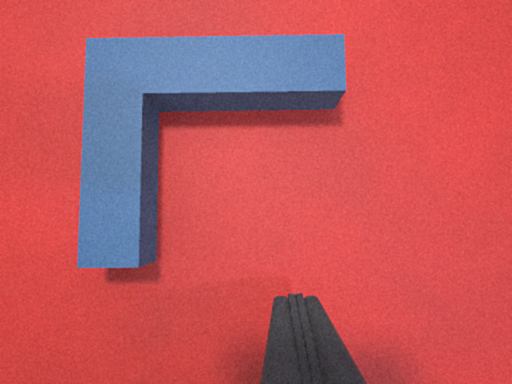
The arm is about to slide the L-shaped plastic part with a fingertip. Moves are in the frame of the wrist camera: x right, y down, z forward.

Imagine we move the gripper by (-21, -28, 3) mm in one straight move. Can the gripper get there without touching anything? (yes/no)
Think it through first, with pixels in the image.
Path of the gripper's tip: (294, 315) to (222, 220)
Height above the table: 10 mm to 10 mm
Nothing is in the way.
Answer: yes

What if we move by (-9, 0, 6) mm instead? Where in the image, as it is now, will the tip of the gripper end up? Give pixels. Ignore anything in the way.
(263, 308)

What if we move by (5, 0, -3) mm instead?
(314, 320)
